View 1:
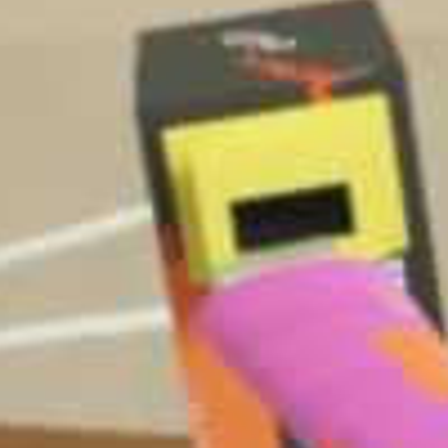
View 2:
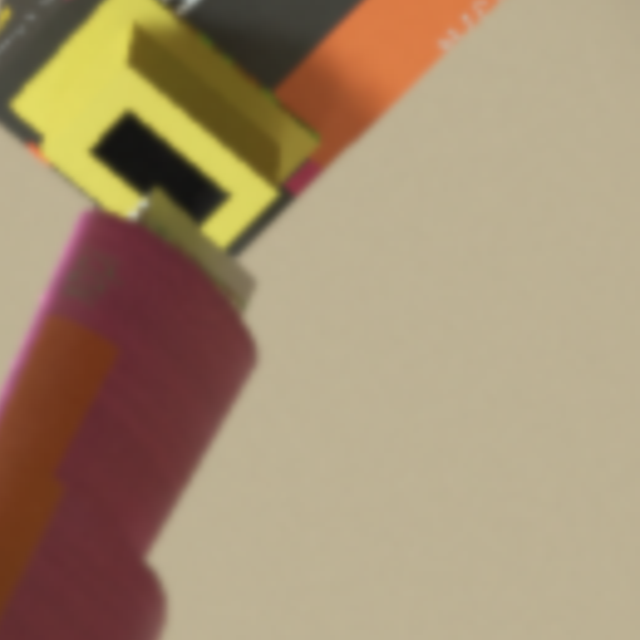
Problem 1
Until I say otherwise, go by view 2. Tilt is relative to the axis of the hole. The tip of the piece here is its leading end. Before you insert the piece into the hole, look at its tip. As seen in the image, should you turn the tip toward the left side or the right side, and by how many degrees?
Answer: The left side, 8 degrees
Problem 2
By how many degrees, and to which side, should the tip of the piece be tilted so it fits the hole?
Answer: 8° to the left
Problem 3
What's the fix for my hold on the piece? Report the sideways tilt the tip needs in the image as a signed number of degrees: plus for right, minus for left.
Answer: -8°
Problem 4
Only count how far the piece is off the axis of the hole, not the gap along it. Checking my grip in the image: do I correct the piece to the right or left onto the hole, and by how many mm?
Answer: Left, 2 mm
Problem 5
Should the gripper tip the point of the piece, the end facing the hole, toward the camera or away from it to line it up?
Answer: Toward the camera
